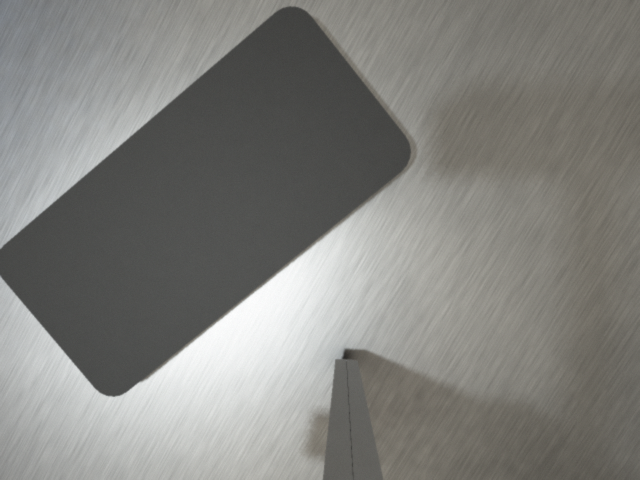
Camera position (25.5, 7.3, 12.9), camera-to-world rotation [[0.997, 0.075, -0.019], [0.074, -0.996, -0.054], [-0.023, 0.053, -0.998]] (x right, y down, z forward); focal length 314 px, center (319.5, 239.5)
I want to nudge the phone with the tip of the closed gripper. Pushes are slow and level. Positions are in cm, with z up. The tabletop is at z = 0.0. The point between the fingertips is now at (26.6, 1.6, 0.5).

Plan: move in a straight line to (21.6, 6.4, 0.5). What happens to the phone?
It slides along with almost no turn.

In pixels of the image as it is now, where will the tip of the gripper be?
(229, 240)

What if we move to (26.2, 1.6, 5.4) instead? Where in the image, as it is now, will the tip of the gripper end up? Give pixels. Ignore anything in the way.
(339, 456)

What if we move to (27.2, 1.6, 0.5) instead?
(358, 368)

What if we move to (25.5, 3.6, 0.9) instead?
(321, 318)

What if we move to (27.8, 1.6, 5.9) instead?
(410, 478)
